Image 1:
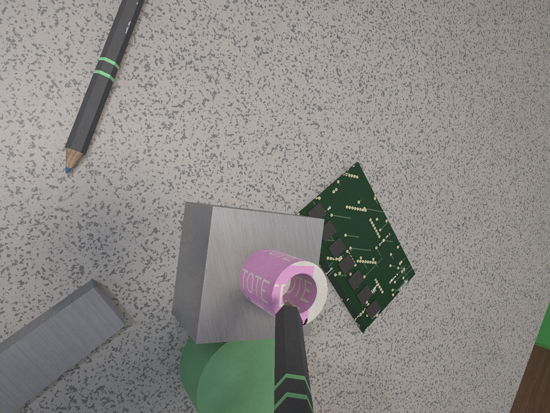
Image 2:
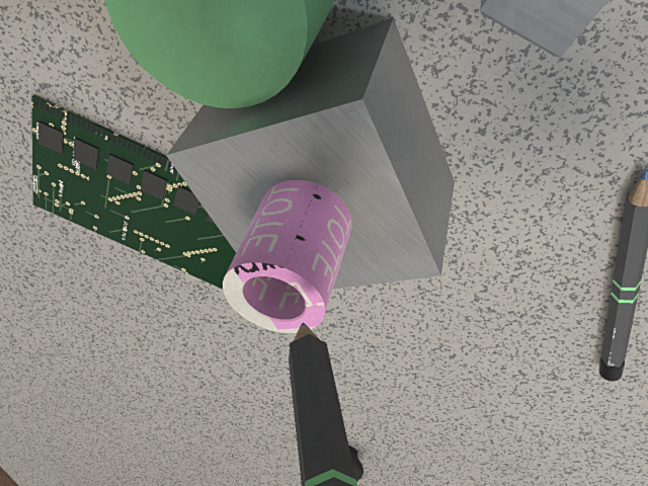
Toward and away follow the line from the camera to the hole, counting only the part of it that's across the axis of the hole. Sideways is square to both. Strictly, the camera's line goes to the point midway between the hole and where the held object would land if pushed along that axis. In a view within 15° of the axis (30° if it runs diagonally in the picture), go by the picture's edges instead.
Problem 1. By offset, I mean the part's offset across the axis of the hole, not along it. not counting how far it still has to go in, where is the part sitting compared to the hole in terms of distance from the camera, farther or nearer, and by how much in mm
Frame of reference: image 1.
nearer, 10 mm

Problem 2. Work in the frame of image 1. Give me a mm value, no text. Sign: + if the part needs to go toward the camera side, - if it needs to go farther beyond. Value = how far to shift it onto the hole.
-10

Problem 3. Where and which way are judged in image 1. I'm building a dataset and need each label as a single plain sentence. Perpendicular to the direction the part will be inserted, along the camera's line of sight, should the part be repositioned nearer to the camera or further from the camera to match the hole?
It should be repositioned further from the camera.

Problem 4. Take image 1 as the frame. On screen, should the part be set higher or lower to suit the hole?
higher

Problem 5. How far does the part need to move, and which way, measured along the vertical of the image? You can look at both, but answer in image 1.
5 mm toward the top

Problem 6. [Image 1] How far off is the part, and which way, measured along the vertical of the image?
5 mm toward the bottom

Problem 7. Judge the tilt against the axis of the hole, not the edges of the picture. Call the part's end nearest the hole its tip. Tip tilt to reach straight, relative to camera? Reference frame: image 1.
22.1° toward the camera.

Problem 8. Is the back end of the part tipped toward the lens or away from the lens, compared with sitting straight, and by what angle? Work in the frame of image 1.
Toward the lens, 22.1°

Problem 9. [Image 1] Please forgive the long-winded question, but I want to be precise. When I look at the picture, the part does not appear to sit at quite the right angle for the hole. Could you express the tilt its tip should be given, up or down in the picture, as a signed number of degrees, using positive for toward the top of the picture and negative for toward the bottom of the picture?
-20.4°

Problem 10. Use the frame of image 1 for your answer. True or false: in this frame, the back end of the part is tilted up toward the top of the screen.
False

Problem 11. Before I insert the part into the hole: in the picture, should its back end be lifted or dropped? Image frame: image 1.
Lifted
